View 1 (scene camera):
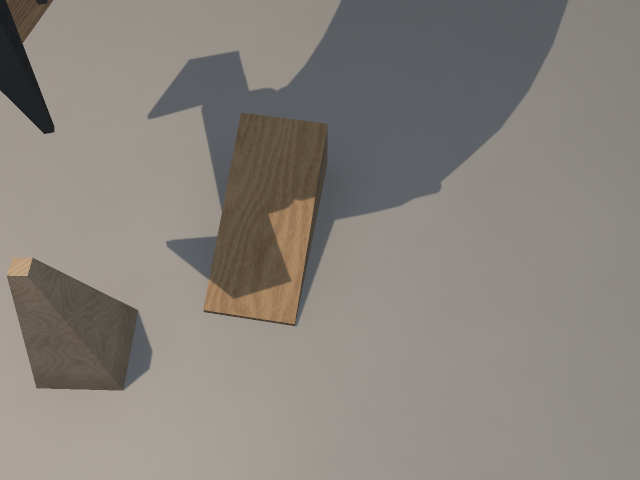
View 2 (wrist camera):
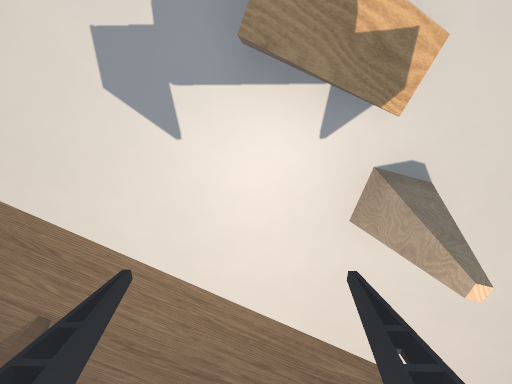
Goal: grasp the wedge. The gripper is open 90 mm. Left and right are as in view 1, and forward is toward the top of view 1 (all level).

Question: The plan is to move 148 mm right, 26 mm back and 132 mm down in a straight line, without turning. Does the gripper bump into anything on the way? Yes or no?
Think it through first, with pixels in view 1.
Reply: Path of the gripper's tip: (46, 61) to (330, 234)
Height above the table: 111 mm to -20 mm
After 139 mm, a finger hits the wedge at (241, 112).
Answer: Yes
